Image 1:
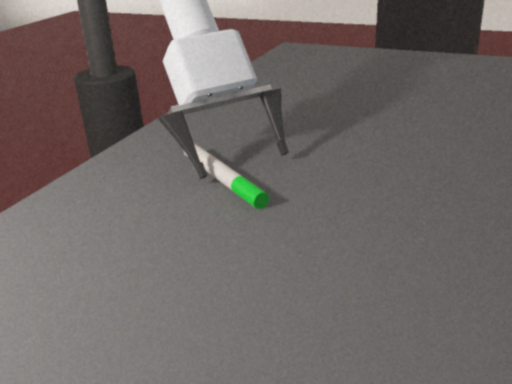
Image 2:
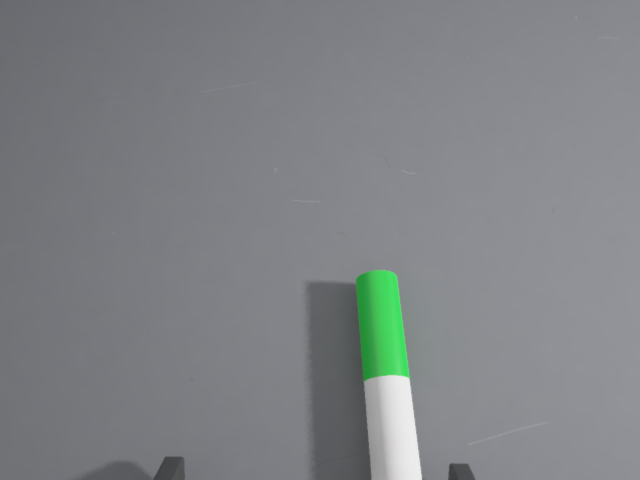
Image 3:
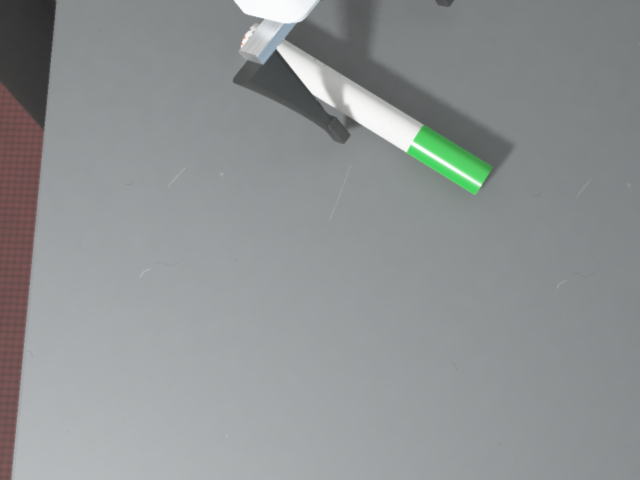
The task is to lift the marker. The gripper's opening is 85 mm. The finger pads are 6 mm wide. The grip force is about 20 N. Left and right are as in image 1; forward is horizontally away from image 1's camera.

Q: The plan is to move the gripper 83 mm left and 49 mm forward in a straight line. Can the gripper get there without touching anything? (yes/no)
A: yes
